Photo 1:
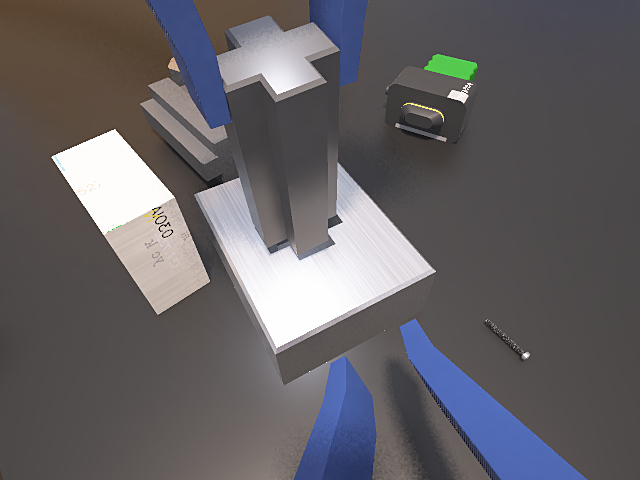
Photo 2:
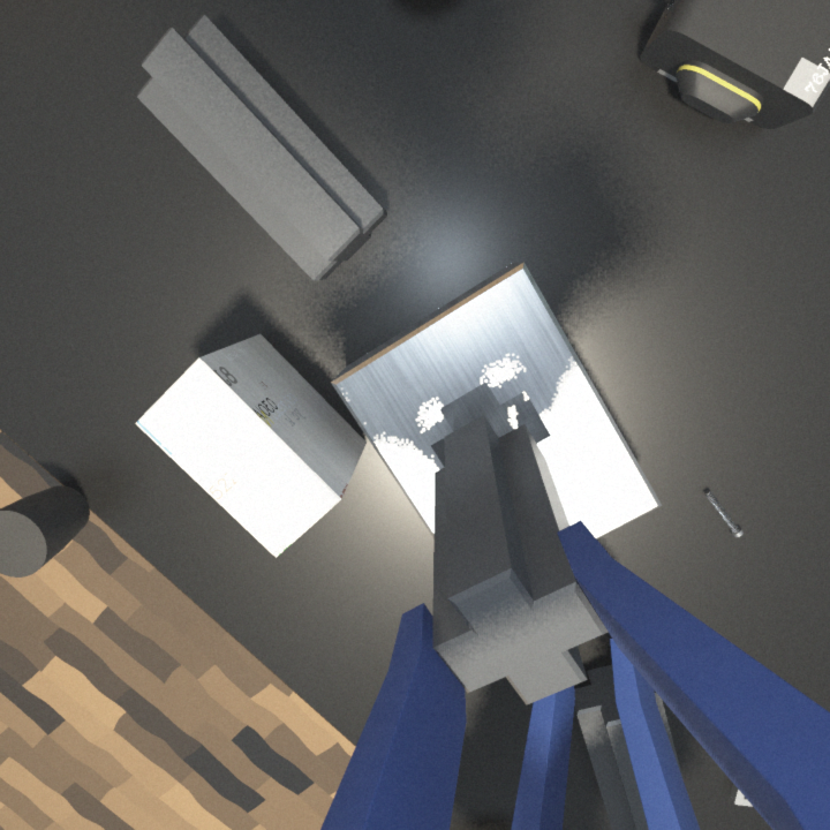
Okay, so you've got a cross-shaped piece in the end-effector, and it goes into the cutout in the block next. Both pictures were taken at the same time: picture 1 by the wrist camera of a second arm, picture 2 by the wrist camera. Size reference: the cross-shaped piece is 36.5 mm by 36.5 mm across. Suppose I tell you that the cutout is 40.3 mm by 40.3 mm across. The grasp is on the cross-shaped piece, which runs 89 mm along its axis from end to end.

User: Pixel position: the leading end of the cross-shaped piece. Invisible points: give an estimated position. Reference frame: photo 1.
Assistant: [294, 220]
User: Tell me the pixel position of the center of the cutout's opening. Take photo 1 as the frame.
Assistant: [298, 224]
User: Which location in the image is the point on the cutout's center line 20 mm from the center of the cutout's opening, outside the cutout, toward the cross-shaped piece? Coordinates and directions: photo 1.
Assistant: [295, 196]
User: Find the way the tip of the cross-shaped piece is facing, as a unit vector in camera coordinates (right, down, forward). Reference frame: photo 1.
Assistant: [0.02, 0.51, 0.86]
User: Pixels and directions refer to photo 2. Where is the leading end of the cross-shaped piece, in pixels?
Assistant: [489, 464]
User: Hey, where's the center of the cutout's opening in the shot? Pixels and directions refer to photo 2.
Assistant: [490, 440]
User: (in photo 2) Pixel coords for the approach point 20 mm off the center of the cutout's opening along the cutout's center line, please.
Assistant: [494, 457]
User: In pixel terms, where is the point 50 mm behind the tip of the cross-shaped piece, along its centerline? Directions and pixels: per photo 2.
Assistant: [503, 544]
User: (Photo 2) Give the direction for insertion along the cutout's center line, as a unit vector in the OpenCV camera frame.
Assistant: [0.06, -0.25, 0.97]
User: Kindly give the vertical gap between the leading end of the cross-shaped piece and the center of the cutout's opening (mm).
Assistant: 10 mm
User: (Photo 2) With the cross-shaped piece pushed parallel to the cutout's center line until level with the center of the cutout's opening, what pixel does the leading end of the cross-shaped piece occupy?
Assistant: [487, 455]
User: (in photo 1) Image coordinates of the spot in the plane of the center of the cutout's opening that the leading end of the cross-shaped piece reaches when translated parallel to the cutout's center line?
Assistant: [296, 233]
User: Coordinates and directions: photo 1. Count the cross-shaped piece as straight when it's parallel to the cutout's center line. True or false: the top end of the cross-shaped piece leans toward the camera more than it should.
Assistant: True
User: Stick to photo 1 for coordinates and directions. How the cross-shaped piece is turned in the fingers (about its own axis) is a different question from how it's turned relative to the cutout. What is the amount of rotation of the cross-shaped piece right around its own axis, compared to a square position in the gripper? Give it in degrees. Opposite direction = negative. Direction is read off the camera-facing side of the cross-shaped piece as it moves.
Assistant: +0.2
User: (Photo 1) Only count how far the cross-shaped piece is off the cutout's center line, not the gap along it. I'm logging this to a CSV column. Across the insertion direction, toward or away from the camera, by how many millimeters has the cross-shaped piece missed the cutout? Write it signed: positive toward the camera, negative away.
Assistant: 6
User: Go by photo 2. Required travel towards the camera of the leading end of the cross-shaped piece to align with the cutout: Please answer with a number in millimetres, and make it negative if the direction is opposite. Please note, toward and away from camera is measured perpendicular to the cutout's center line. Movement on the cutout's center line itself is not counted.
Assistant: +6
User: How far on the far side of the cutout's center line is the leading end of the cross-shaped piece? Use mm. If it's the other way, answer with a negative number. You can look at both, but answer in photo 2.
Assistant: +6
